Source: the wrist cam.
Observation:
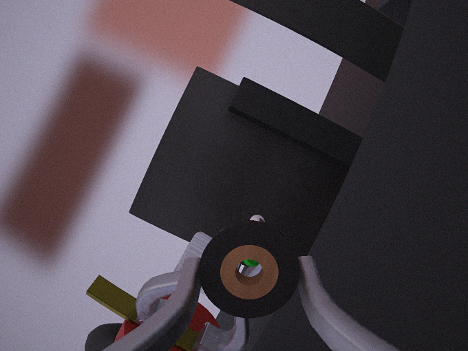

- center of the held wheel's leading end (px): (249, 264)
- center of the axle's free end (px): (252, 258)
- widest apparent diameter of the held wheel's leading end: 91 px
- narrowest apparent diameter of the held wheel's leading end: 86 px
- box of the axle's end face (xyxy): [247, 253, 257, 263]
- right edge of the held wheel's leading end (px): (295, 264)
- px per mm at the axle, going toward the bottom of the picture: 2.4
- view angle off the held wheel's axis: 13.6°
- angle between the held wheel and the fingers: 21.8°
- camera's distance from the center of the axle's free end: 12.7 cm
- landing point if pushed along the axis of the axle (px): (250, 258)
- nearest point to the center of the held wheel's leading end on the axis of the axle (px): (251, 265)
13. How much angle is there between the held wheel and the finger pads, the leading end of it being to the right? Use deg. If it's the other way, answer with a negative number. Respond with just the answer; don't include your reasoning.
+0.5
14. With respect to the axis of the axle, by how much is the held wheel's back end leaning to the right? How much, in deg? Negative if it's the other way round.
+1.8
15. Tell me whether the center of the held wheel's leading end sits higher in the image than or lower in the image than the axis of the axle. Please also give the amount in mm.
0 mm
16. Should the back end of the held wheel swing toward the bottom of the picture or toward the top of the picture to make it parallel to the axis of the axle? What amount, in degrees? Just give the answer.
0.6° down
